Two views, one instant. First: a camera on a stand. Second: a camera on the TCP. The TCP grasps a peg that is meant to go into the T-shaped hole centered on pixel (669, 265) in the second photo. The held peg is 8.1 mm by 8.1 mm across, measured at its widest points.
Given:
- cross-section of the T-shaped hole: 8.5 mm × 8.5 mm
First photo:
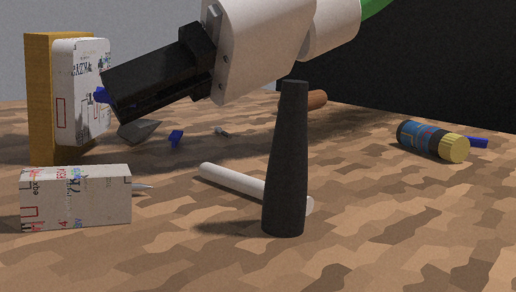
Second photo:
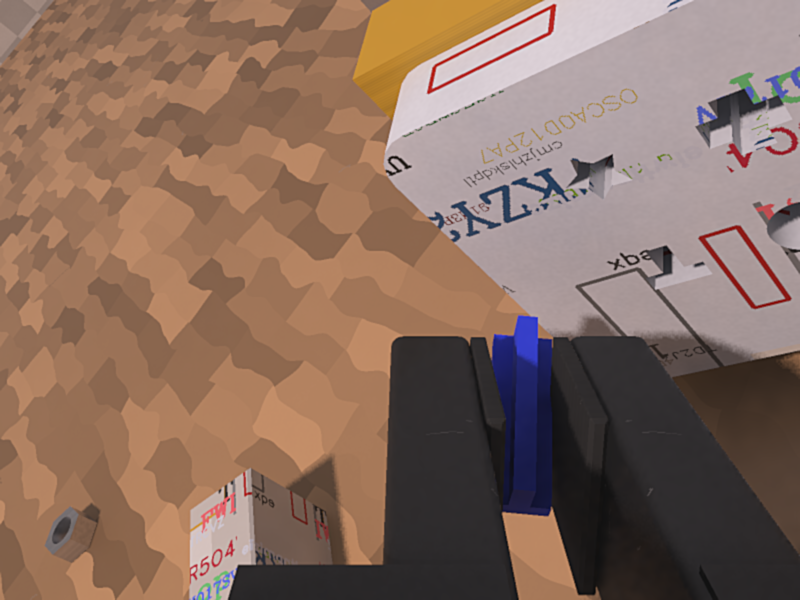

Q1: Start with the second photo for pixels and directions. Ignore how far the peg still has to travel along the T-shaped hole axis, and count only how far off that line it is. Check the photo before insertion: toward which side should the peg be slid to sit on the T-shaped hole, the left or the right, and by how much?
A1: The right, 19.2 mm
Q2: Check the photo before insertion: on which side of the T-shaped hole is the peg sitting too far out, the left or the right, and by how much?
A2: The left, 19.2 mm
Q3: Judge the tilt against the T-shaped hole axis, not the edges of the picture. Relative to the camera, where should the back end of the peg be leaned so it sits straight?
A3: Toward the camera
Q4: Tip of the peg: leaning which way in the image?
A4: Left
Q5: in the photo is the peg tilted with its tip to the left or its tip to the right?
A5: left
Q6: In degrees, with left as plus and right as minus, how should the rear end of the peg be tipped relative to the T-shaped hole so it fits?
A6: +4°
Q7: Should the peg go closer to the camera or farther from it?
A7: Closer
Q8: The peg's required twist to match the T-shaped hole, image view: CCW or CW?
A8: CCW
